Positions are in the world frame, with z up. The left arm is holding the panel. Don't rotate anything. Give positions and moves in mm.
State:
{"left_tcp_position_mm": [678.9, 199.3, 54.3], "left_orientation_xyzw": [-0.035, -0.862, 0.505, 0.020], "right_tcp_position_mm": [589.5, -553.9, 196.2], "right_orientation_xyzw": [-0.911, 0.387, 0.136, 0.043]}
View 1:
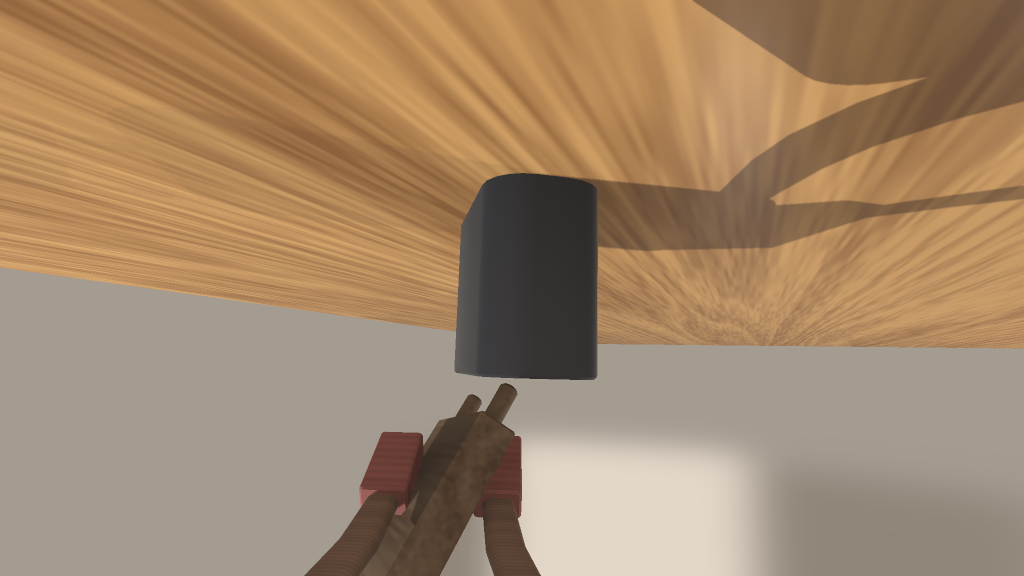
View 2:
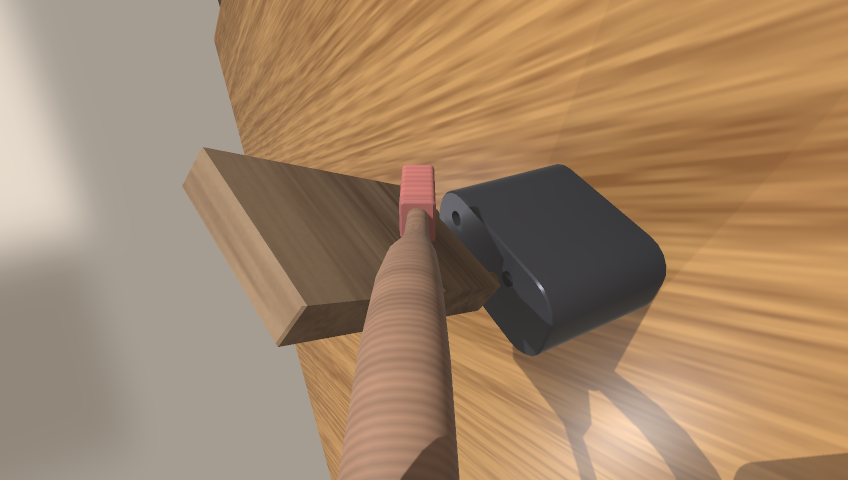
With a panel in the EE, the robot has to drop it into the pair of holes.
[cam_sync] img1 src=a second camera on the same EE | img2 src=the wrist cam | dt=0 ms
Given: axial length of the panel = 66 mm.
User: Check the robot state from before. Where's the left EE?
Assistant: [678.9, 199.3, 54.3]
